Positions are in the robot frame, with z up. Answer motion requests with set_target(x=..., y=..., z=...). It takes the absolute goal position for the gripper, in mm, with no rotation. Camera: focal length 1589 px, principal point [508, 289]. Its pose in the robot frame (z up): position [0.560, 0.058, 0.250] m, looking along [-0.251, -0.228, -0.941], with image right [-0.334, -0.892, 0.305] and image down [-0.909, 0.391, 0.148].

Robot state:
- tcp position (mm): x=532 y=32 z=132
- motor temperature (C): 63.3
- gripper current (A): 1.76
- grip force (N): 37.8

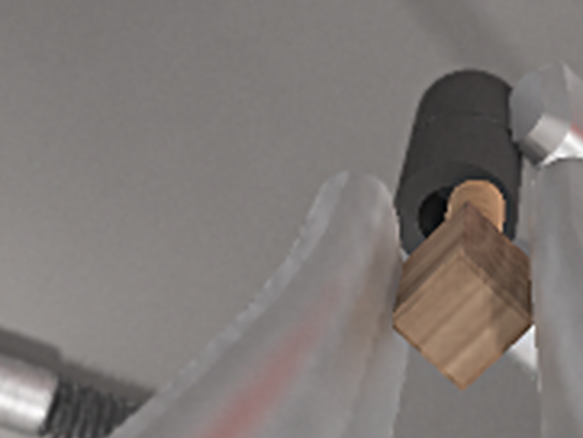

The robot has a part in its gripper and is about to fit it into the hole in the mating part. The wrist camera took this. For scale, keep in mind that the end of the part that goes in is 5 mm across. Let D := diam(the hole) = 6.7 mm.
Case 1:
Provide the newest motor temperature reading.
63.3 C
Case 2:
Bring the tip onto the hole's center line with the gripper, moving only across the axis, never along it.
set_target(x=531, y=34, z=131)
